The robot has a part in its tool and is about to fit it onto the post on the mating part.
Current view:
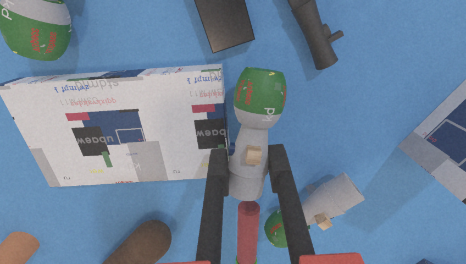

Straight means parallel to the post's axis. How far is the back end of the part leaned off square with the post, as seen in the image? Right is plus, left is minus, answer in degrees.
6°

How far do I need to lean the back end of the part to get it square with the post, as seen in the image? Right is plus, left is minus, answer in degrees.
-6°

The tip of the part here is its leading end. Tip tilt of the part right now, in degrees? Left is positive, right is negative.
+6°

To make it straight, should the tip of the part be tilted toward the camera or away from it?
The tip should be tilted 8° away from the camera.

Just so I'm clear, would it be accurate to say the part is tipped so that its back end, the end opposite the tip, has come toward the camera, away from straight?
No

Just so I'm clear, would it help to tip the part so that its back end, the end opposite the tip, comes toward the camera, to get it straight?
Yes

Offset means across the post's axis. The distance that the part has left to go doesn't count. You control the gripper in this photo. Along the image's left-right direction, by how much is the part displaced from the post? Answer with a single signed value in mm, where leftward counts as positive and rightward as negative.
+3.2 mm
